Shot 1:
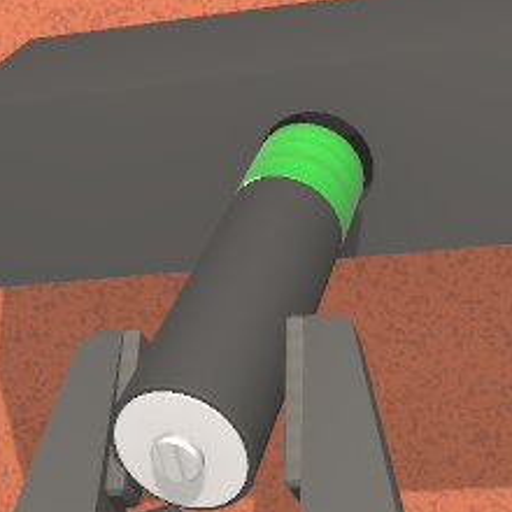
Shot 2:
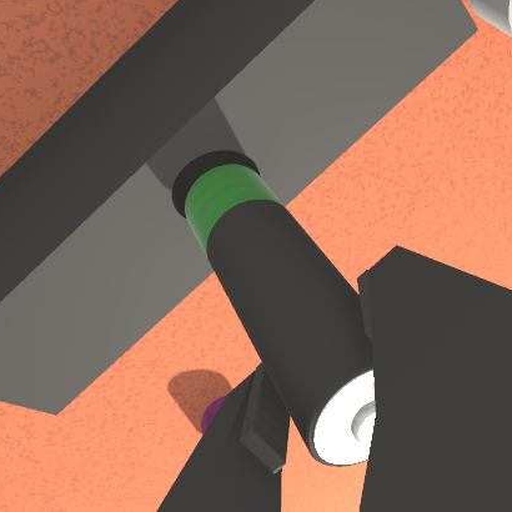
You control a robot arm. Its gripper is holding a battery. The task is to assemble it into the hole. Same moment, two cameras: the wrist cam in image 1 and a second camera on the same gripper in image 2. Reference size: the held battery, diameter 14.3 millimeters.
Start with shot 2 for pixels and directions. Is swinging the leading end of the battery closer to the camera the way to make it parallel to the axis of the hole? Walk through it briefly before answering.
Leading end at (225, 201)
30 mm back along its center line: (294, 304)
If it were straight, that would be at (288, 334)
The difference has a component of 21.1 px closer to the camera
At about 4.55 px/mm, that's 21.1 / 4.55 = 4.6 mm
Its tail end leans asin(4.6 / 30) = 9° that way, so its leading end points farther from the camera
=> yes
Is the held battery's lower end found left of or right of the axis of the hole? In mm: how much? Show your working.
Leading end at (225, 201), hole at (217, 188)
Gap along the axis ≈ 3.2 mm
Pushed straight in, it lands at (220, 190)
Its miss has a component of 2.2 px right
Scale that way ≈ 5.81 px/mm
Offset = 2.2 / 5.81 = 0.4 mm
=> 0.4 mm right
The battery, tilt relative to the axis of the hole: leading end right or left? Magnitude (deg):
4 deg left
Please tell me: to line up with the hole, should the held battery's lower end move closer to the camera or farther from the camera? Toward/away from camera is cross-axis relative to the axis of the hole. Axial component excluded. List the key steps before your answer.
Shot 2: leading end at (225, 201), hole at (217, 188)
Shot 1: leading end at (310, 170), hole at (315, 167)
Let g be the gap along the axis, d the offset away from shot 2's camera, and s the offset to the right in shot 2
s ≈ 0.4 mm
In shot 2 it looks 2.7 mm out along the axis: 0.64 g + 0.77 d = 2.7
In shot 1 it looks 0.6 mm out along the axis: 0.41 g - 0.91 d + 0.04 s = 0.6
Solving: g = 3.2 mm, d = 0.8 mm
=> closer
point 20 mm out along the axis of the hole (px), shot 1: (293, 235)
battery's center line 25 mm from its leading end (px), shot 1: (257, 285)
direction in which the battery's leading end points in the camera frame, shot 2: [-0.43, -0.41, 0.80]
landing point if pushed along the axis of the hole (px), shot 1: (313, 161)
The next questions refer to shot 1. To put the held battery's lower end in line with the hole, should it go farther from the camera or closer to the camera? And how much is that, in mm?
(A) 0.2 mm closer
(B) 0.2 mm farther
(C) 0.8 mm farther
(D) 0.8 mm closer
C
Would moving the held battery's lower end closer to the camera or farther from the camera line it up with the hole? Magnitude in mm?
0.8 mm farther
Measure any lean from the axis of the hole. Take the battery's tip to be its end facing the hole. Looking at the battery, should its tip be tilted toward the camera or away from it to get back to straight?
away
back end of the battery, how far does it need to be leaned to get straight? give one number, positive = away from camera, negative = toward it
-9°
